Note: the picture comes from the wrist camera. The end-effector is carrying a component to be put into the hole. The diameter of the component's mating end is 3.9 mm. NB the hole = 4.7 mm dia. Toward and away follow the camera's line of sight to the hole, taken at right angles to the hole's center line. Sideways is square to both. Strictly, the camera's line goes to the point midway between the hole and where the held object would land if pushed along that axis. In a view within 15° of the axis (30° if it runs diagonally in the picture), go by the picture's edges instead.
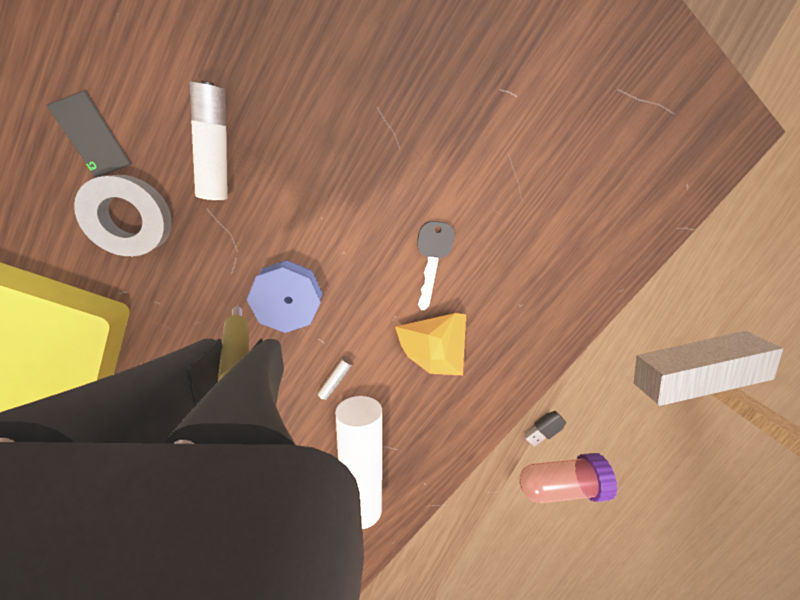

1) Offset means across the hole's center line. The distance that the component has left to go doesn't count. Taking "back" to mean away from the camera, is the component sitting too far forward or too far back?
too far forward
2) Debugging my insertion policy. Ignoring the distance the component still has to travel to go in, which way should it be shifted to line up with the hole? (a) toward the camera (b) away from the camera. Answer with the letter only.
b
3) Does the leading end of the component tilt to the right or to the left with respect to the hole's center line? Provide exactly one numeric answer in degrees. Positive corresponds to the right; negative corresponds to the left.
-13
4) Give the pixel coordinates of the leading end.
(237, 305)
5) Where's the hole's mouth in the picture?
(288, 300)
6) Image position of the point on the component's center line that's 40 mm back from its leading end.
(235, 351)
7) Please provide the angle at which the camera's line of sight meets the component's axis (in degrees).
25 deg
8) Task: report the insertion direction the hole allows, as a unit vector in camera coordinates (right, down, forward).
[-0.12, -0.39, 0.91]
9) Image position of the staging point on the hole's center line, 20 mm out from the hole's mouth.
(281, 315)
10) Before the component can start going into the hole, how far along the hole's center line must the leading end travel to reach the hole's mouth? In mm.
34 mm
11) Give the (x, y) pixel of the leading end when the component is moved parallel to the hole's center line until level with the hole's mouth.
(256, 279)
